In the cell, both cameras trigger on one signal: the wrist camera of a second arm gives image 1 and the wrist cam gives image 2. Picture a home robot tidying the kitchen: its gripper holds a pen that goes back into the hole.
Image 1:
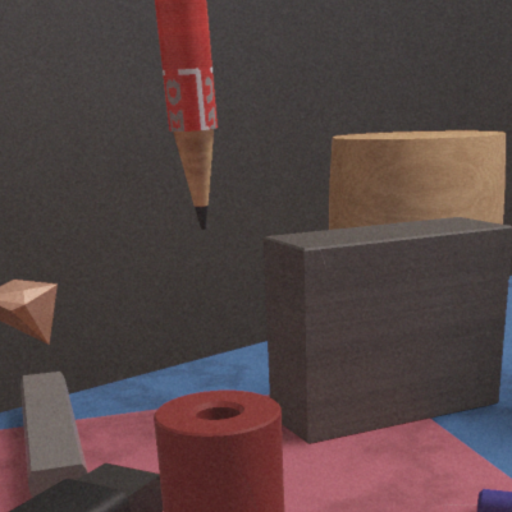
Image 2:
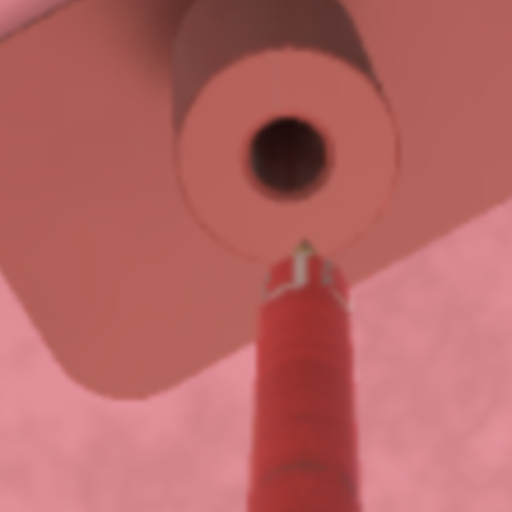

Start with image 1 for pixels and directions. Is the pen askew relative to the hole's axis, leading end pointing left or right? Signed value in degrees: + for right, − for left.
2

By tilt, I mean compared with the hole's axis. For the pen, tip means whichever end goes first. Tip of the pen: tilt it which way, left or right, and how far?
2° to the left

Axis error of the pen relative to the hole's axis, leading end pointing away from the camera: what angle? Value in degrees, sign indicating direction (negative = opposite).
3

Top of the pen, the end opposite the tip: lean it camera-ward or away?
Away

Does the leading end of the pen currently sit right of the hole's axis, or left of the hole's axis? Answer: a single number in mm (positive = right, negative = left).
-0.2
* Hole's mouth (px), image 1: (217, 410)
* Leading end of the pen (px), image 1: (203, 229)
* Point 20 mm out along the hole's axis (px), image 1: (209, 296)
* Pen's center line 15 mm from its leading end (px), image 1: (193, 128)
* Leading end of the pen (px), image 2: (305, 244)
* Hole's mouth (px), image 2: (287, 156)
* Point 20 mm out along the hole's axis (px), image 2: (300, 211)
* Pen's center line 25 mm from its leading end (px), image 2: (304, 337)
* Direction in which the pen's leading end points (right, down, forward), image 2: [-0.01, -0.19, 0.98]
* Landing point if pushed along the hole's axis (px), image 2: (285, 155)
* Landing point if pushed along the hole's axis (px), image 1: (216, 410)

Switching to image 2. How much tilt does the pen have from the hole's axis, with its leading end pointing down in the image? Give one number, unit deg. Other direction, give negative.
0
